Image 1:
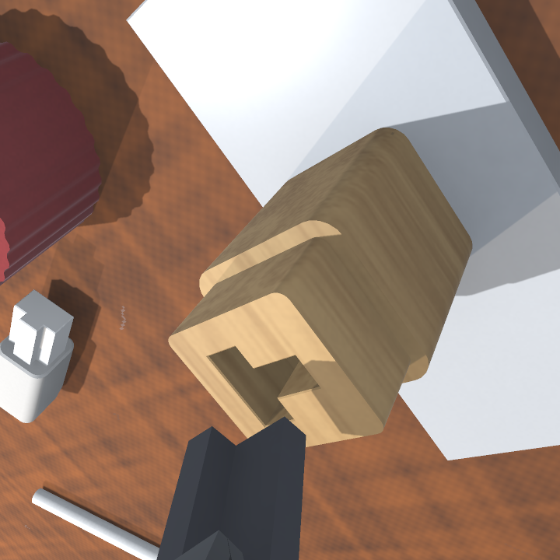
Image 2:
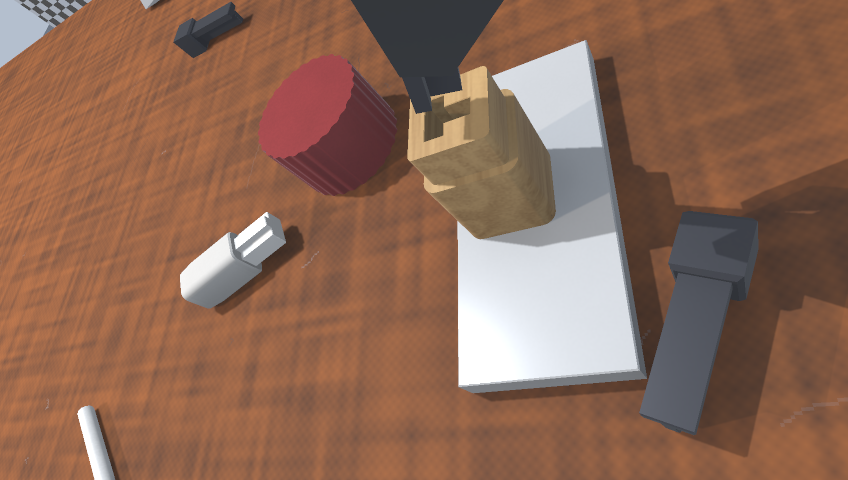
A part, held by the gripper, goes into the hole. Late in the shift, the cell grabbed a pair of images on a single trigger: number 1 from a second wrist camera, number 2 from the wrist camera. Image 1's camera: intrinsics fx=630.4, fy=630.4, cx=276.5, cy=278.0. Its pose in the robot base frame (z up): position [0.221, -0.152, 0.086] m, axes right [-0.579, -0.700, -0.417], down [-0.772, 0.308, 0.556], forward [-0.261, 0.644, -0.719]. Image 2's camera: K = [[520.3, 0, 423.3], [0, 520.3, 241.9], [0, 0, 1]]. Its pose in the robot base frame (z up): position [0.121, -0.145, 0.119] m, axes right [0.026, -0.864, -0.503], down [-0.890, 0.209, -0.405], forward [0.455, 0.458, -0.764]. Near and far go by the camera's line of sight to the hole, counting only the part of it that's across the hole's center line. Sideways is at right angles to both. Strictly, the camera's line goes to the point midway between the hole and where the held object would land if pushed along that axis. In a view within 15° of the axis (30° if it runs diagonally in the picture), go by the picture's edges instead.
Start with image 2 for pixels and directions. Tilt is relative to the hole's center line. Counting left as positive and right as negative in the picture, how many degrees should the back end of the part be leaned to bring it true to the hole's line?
13°

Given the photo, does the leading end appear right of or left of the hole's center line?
right

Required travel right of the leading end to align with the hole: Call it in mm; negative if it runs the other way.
-1.5

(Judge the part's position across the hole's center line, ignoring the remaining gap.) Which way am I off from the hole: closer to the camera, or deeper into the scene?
Closer to the camera.

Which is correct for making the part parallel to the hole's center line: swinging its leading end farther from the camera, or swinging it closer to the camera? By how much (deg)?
closer, 16 degrees

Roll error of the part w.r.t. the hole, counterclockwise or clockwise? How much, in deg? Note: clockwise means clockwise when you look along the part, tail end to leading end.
counterclockwise, 4 degrees
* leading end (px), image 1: (258, 445)
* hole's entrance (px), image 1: (270, 382)
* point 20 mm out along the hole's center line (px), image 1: (168, 544)
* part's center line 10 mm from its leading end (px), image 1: (245, 537)
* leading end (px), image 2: (437, 89)
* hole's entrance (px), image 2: (446, 113)
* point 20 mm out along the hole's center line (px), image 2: (394, 47)
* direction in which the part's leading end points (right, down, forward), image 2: [0.20, 0.32, 0.93]
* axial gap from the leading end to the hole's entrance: 8.2 mm
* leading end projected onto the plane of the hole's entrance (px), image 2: (456, 114)
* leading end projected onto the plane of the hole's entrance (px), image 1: (292, 387)
